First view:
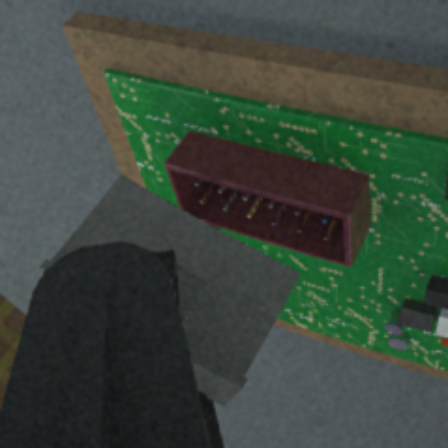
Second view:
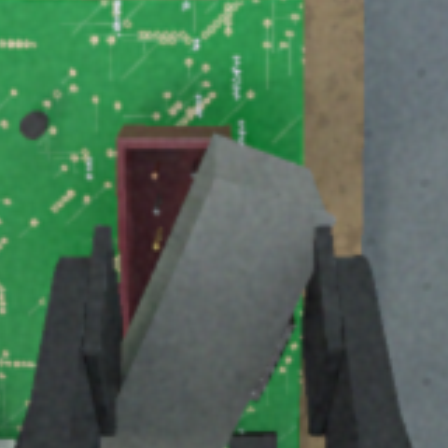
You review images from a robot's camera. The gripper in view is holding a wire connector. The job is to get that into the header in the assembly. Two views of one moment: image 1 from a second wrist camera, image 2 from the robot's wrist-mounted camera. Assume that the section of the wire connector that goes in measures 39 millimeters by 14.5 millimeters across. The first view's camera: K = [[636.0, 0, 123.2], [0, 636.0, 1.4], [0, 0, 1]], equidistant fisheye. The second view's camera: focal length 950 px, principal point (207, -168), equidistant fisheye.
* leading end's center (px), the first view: (203, 240)
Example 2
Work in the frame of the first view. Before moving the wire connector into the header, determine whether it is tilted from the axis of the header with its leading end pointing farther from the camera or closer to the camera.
farther
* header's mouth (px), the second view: (175, 267)
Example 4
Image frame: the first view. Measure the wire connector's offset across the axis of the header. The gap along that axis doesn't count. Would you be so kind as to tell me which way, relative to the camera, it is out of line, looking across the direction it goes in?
Toward the camera
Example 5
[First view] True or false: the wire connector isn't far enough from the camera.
True
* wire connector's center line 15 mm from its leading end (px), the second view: (209, 310)
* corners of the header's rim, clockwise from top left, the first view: (169, 169), (343, 219), (344, 263), (184, 213)
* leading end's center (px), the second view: (209, 269)
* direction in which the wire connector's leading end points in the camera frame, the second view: [0.00, 0.08, 1.00]
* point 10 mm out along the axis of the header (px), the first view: (233, 253)
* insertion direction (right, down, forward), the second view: [0.02, 0.11, 0.99]
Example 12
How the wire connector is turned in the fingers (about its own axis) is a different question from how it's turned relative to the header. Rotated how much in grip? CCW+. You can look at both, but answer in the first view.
-22°
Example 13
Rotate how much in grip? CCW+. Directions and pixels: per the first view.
+22°
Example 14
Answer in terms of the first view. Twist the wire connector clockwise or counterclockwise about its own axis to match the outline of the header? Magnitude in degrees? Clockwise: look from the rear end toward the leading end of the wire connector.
23 degrees counterclockwise
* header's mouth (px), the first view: (255, 217)
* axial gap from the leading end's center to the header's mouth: 12.7 mm
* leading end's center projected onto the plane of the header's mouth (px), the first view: (233, 194)
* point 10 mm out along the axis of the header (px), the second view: (171, 289)
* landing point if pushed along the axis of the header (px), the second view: (210, 241)
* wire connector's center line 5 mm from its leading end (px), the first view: (190, 259)
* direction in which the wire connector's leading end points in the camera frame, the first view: [0.54, -0.53, 0.65]
